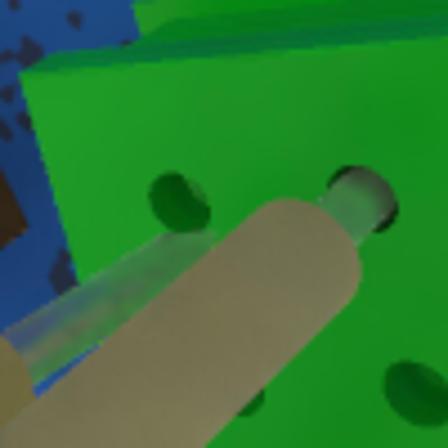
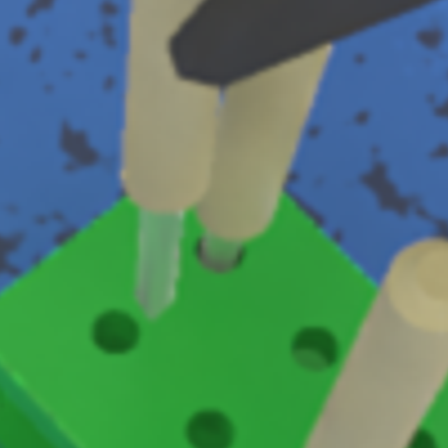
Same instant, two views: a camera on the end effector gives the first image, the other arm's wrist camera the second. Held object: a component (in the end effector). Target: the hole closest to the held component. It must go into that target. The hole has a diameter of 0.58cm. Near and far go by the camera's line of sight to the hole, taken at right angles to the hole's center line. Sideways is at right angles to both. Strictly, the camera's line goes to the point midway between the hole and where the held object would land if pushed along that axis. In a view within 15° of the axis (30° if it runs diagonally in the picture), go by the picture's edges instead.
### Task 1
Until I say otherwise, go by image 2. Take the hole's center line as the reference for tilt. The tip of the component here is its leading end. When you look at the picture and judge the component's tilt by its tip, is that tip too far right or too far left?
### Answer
The tip is too far right.

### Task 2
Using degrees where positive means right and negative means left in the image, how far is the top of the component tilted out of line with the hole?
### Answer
-4°

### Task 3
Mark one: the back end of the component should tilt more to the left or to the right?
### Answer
right

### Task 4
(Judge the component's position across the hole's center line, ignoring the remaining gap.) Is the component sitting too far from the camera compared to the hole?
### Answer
Yes

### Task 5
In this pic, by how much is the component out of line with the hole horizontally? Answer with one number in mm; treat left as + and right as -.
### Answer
-3.7 mm
